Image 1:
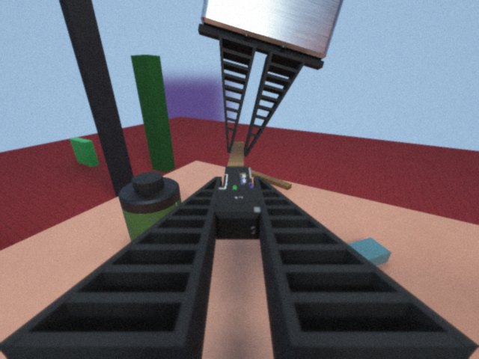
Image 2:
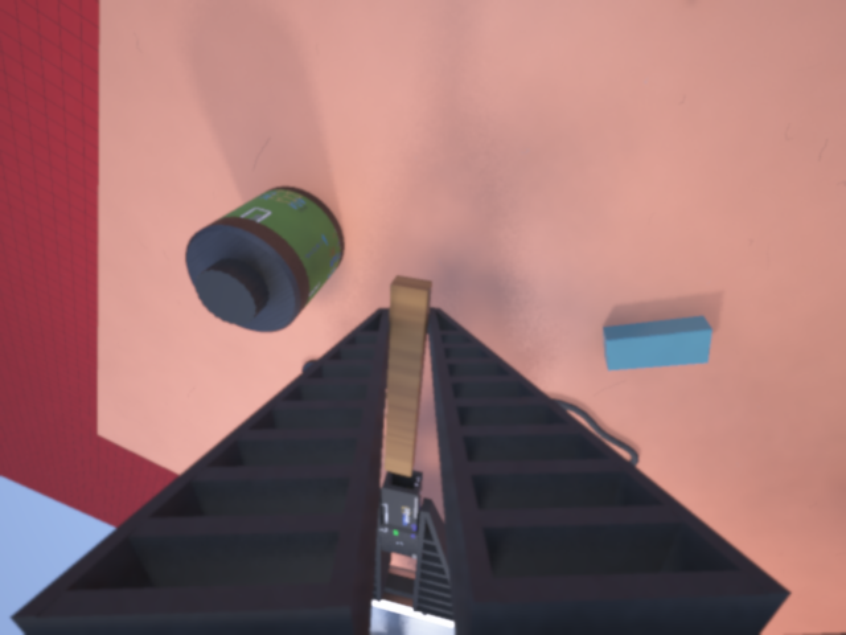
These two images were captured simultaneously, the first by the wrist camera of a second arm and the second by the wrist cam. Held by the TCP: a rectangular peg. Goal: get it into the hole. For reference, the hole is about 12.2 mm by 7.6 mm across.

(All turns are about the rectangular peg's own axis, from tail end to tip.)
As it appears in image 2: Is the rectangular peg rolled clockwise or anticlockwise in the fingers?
Clockwise
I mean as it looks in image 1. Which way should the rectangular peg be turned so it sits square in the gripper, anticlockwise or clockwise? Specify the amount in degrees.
15 deg clockwise
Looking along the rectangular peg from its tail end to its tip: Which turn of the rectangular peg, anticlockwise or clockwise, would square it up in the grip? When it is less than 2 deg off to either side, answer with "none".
Anticlockwise
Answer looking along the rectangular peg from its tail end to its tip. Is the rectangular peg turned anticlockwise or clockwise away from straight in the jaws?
Clockwise
